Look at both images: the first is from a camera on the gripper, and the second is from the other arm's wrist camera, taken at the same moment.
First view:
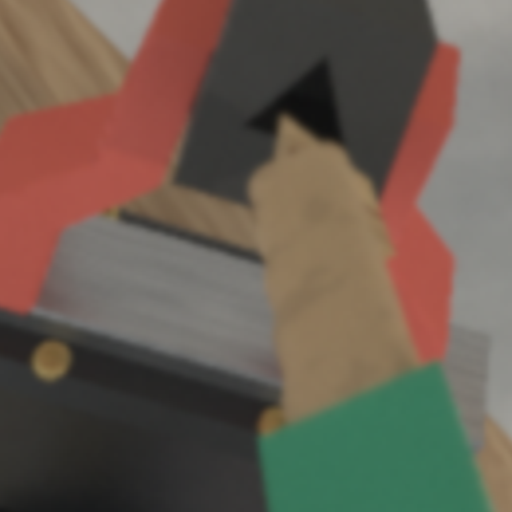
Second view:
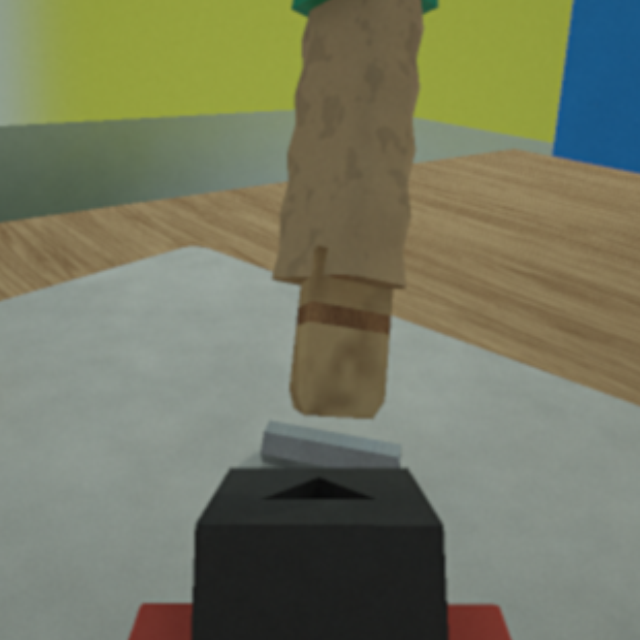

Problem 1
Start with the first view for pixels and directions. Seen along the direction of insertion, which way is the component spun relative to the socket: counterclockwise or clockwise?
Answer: It's spun counterclockwise.

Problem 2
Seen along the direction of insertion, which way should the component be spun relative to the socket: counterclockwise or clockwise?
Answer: It should be spun clockwise.

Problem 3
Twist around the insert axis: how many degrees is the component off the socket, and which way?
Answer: 39°, counterclockwise

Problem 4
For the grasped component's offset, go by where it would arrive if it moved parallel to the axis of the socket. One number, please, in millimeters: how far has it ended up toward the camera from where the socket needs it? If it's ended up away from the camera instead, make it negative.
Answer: -2.2 mm

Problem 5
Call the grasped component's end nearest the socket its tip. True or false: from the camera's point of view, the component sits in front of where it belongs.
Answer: False

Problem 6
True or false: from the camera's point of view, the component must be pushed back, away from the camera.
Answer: False

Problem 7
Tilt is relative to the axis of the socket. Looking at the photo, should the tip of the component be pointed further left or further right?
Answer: It should be pointed further right.

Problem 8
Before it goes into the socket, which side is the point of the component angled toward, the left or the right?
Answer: It's angled toward the left.
